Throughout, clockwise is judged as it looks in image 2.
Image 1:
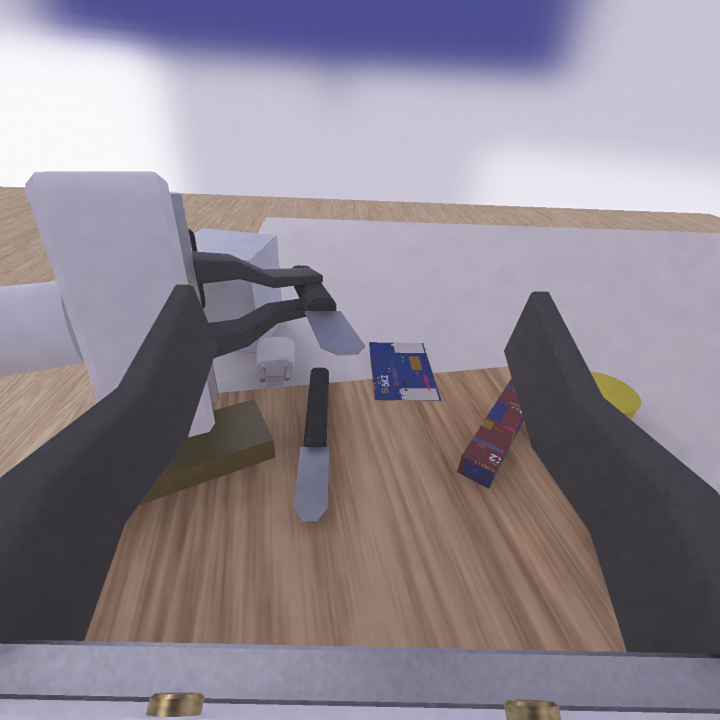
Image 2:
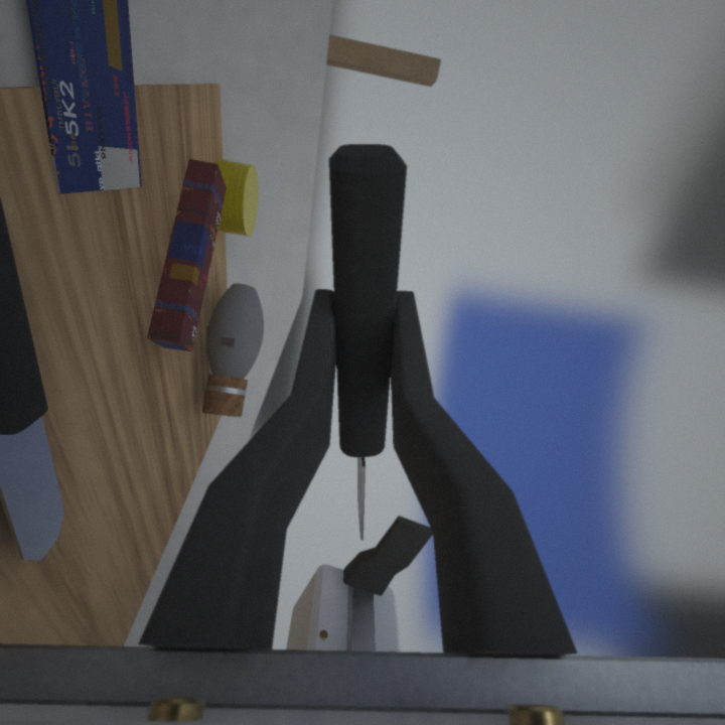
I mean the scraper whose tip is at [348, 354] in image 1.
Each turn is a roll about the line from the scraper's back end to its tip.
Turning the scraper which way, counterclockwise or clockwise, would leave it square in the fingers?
clockwise
